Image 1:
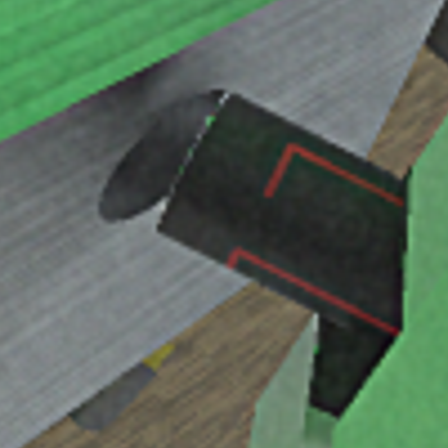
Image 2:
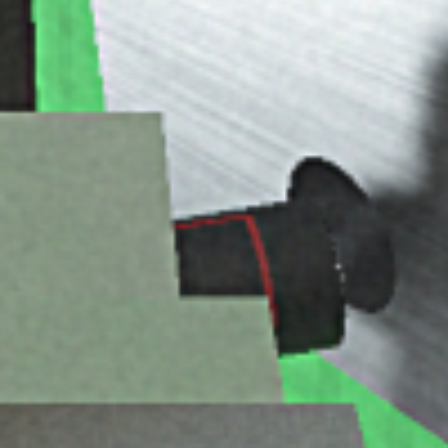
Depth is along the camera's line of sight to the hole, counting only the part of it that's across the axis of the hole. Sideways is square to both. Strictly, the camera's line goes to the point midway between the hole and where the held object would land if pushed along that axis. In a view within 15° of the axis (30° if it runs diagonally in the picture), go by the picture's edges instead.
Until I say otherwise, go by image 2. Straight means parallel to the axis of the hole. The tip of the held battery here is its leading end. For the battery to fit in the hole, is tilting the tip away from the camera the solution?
Yes
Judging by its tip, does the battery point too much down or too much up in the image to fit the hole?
down
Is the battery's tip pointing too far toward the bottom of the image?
Yes
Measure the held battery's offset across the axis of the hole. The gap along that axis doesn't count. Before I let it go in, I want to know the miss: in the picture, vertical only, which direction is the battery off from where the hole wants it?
Down
